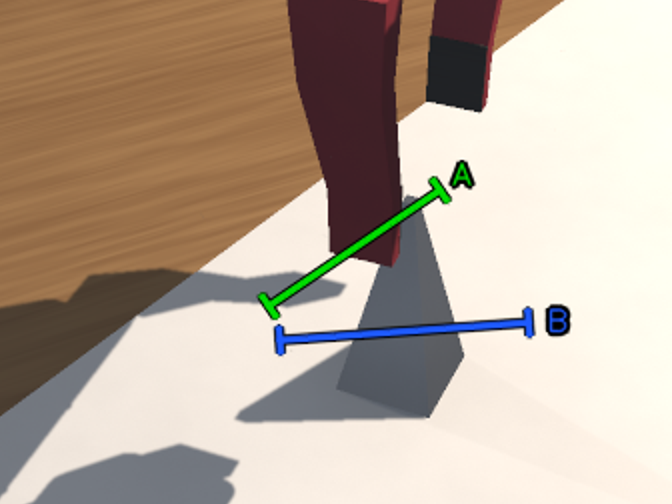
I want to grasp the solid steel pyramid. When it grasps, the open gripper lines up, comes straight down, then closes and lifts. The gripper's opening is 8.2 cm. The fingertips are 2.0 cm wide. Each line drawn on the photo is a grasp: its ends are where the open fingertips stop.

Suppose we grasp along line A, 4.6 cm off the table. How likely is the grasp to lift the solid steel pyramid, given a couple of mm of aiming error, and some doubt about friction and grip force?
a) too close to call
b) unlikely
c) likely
b
